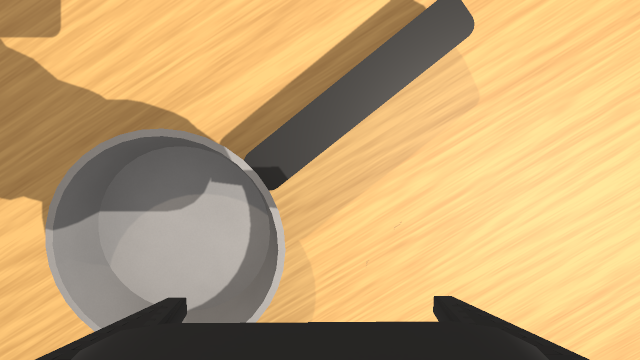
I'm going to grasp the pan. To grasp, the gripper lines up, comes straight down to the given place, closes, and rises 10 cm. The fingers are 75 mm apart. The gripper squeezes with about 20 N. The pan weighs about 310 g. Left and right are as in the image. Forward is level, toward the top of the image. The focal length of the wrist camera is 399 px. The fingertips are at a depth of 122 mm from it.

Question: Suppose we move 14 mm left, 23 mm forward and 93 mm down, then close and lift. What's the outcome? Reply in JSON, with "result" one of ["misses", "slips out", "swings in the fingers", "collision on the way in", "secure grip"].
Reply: {"result": "swings in the fingers"}

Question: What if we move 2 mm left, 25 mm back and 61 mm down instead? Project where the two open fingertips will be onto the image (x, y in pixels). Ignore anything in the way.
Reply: [227, 294] and [387, 293]

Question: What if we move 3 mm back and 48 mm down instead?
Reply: [222, 257] and [398, 257]
